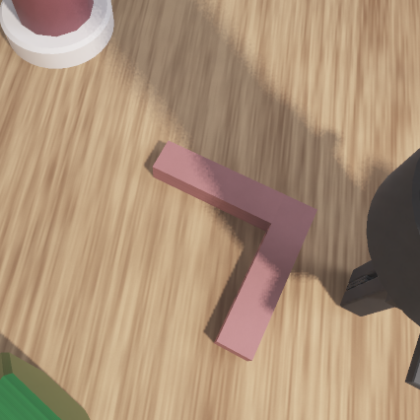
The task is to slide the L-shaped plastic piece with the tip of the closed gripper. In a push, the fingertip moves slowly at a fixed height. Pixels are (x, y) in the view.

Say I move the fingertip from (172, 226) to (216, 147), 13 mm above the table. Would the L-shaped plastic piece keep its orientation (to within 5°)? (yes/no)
no
